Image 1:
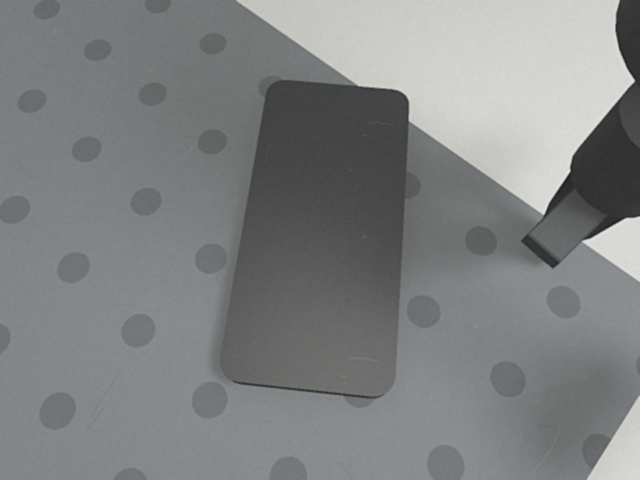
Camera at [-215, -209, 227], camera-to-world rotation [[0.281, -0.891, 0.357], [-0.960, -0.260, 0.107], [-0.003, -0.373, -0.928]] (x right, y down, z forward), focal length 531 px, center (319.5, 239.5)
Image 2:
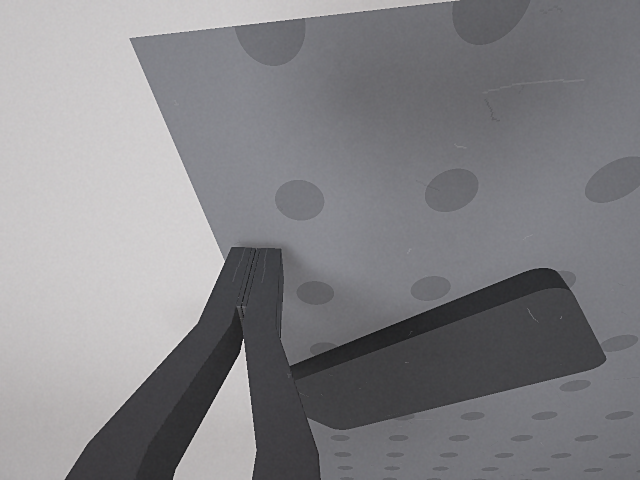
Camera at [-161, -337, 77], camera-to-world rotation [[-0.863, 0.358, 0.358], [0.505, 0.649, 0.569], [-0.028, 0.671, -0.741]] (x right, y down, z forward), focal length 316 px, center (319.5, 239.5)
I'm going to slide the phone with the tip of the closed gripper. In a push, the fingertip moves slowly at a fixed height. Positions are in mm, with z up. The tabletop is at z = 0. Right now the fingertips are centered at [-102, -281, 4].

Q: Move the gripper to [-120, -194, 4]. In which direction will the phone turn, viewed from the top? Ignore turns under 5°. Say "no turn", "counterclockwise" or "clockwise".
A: no turn

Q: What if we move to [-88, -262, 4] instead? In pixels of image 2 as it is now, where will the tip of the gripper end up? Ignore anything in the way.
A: [261, 304]

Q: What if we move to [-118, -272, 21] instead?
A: [312, 305]
